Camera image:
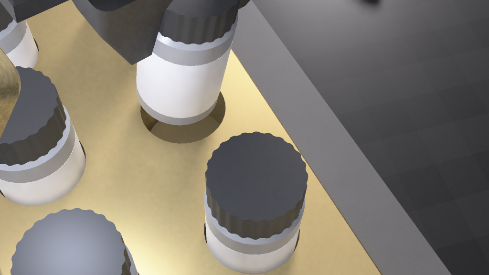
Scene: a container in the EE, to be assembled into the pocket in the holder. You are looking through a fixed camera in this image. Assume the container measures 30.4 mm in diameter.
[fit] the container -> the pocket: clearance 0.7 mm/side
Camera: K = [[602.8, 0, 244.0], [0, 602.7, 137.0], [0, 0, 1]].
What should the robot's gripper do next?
Swing the container's rear end 8.1 deg left and 4.8 deg away from the camera, pivoting on its lower end. Move the container 2 mm right and 5 mm toward the camera. Then guide it straight in.

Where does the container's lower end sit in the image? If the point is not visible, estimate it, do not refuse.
[177, 92]

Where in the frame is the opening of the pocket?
[183, 107]

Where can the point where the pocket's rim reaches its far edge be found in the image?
[179, 74]

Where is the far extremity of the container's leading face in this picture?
[174, 63]

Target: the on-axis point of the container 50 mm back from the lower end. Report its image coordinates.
[190, 2]

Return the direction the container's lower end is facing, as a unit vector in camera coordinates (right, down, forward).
[-0.18, 0.48, 0.86]

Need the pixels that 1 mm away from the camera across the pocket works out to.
2.2

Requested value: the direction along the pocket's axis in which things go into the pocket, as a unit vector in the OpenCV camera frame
[-0.03, 0.54, 0.84]
